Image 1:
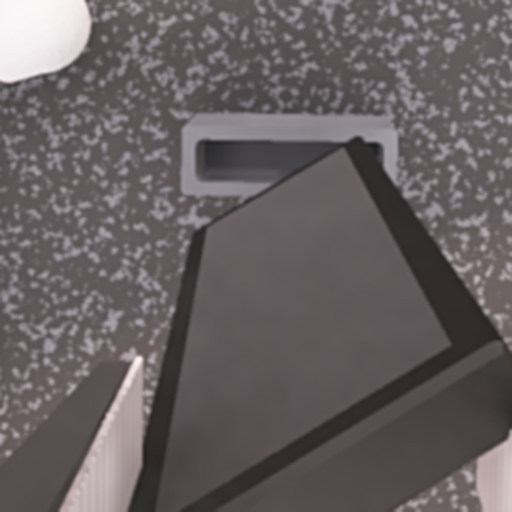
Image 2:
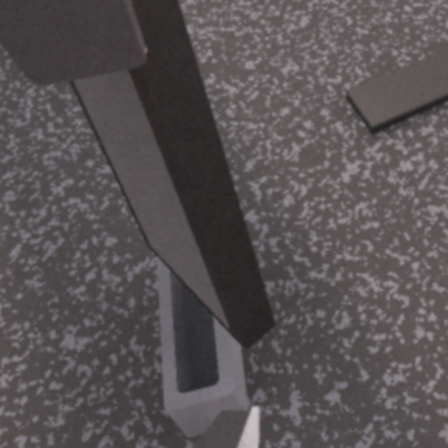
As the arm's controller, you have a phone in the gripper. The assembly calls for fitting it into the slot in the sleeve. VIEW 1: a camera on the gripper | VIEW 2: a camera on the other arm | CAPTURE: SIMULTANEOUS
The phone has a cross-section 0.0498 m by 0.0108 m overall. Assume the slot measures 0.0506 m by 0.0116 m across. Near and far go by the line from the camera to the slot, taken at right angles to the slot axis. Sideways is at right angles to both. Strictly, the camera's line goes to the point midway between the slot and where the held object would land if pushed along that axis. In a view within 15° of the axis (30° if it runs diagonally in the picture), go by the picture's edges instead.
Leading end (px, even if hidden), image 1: (285,199)
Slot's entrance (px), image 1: (289,162)
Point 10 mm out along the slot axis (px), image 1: (288,170)
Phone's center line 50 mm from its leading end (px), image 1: (296,269)
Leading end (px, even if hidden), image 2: (208,283)
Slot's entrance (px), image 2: (192,306)
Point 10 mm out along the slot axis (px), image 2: (183,290)
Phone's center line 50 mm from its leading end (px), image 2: (162,166)
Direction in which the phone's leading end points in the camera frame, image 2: [0.05, 0.71, 0.70]
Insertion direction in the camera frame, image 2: [0.04, 0.65, 0.76]
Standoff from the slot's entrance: 11.1 mm
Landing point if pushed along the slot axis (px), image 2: (217,301)
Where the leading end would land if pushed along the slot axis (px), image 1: (287,189)

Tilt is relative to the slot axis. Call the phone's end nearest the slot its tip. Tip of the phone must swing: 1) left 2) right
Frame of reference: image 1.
2

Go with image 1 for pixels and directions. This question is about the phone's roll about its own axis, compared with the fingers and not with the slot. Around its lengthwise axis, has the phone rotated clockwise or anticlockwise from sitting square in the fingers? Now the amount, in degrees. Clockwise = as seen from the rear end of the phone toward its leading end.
Anticlockwise, 31 deg

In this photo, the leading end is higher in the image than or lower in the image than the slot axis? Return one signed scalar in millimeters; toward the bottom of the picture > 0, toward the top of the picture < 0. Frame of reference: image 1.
7.4

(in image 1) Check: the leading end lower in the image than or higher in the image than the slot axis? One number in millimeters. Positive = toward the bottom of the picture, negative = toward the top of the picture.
7.4

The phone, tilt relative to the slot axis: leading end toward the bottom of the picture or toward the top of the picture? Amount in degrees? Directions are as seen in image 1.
Up, 1 deg

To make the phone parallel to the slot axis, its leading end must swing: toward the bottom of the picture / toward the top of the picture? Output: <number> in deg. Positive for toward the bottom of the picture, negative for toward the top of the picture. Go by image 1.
1

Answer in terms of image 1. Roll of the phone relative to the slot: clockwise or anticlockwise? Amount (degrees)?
Anticlockwise, 31 deg

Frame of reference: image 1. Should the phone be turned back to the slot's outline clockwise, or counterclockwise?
clockwise

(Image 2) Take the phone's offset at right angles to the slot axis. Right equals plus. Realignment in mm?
-6.9 mm

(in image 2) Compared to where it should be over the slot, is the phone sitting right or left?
right
